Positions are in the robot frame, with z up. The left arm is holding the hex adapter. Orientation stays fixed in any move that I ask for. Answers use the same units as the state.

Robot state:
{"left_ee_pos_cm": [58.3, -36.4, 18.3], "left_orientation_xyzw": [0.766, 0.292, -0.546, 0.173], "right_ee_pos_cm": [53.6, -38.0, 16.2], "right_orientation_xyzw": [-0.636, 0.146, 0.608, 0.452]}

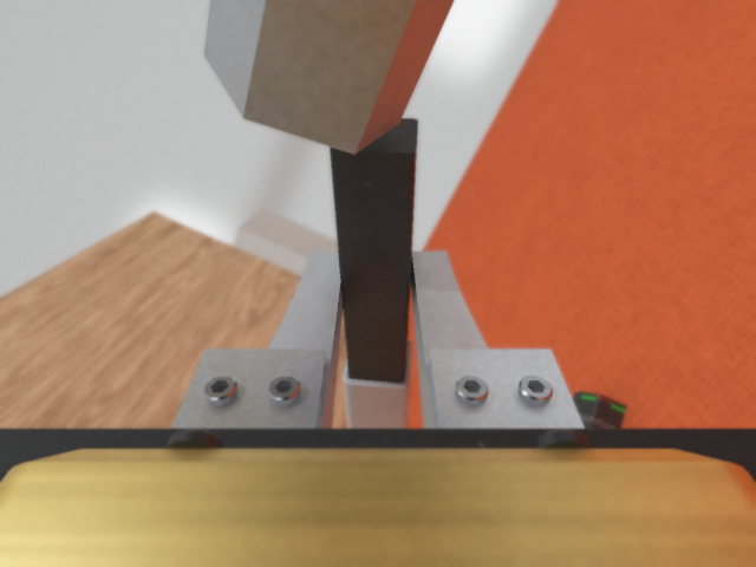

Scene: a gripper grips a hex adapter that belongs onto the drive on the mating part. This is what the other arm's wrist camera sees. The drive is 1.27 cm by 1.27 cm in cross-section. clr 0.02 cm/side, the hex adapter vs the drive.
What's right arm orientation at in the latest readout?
[-0.636, 0.146, 0.608, 0.452]
